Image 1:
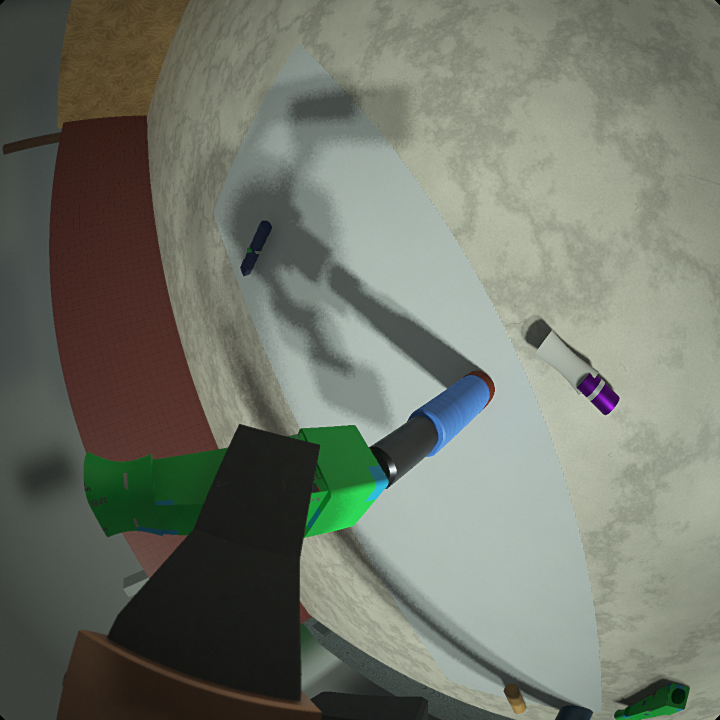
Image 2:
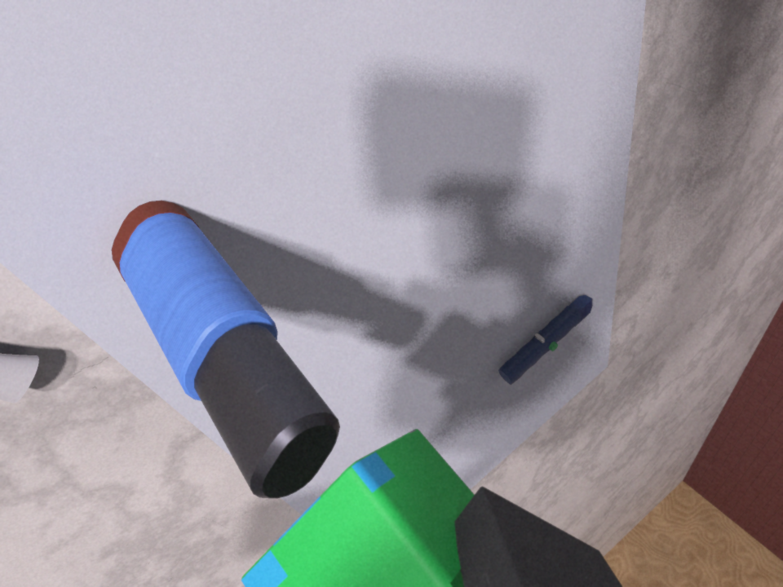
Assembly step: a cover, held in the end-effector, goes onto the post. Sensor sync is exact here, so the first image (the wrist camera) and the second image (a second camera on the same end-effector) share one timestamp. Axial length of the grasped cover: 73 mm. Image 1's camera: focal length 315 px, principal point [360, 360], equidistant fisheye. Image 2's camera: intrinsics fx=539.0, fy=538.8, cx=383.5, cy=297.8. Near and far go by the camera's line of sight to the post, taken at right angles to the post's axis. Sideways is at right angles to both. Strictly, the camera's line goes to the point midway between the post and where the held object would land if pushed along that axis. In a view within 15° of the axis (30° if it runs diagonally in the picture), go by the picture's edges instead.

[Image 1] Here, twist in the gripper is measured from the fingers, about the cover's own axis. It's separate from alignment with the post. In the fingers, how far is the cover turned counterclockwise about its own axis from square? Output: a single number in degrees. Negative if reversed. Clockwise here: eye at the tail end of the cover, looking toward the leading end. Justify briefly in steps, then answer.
Across its leading end, its midline runs from [339, 450] to [370, 507]
Square in the fingers, that would run from [339, 449] to [369, 507]
So it's rolled about 2° counterclockwise
Answer: +2
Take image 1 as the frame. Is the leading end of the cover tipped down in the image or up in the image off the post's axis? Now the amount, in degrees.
20 degrees down
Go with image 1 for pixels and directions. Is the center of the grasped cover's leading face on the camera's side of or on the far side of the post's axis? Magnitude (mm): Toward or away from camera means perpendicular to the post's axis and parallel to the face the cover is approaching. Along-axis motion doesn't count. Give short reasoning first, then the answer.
Image 1: leading end at [353, 477], post at [375, 470]
Image 2: leading end at [334, 498], post at [300, 462]
Let g be the gap along the axis, d the offset away from image 1's camera, and s the offset downward in image 1
s ≈ -2.0 mm
In image 1 it looks 6.5 mm out along the axis: 0.82 g + 0.57 d + 0.01 s = 6.5
In image 2 it looks 1.2 mm across the axis (right is positive): 0.93 d - 0.37 s = 1.2
Solving: g = 7.6 mm, d = 0.5 mm
Answer: 0.5 mm to the far side
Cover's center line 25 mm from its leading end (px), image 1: [277, 489]
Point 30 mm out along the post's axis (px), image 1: [300, 520]
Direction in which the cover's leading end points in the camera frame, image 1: [0.81, 0.05, 0.58]
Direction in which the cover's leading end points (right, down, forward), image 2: [-0.64, -0.69, 0.32]
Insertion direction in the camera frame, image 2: [-0.57, -0.53, 0.63]
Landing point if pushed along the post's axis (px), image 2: [310, 462]
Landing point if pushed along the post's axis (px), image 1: [370, 466]
